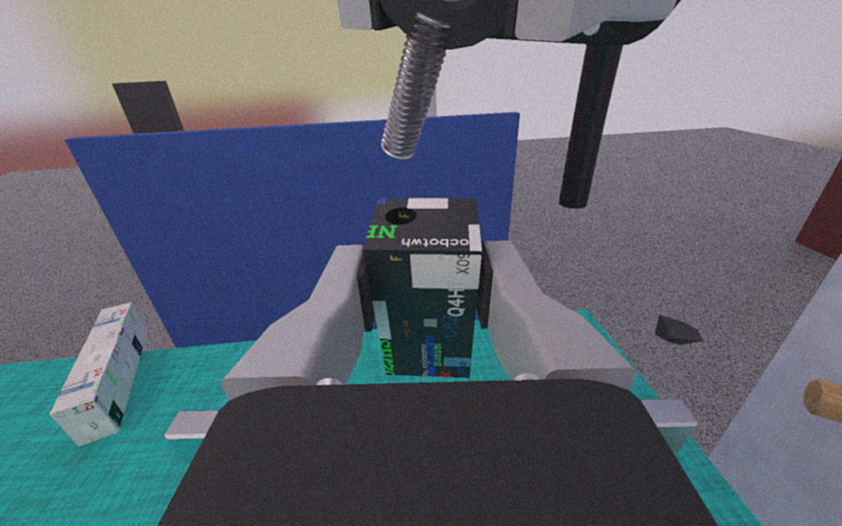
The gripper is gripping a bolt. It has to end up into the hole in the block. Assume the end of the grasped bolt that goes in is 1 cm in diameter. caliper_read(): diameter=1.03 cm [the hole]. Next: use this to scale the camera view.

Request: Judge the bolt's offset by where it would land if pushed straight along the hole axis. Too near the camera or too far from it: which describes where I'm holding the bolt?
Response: Too far from it.
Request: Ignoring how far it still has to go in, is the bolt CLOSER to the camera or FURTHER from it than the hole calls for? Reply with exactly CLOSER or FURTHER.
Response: FURTHER
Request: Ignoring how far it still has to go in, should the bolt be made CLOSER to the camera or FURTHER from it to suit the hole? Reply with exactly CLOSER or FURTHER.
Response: CLOSER
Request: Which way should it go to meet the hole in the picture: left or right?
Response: Left
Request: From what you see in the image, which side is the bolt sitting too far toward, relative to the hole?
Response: The right
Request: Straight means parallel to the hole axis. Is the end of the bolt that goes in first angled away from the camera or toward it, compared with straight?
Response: away
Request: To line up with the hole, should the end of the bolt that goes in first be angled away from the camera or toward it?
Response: toward
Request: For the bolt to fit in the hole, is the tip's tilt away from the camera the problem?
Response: Yes
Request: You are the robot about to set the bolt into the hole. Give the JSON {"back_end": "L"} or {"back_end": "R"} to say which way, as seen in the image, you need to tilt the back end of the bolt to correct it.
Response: {"back_end": "L"}
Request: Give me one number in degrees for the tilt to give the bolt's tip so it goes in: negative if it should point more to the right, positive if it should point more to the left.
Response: -17°
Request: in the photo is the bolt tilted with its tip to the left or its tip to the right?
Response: left
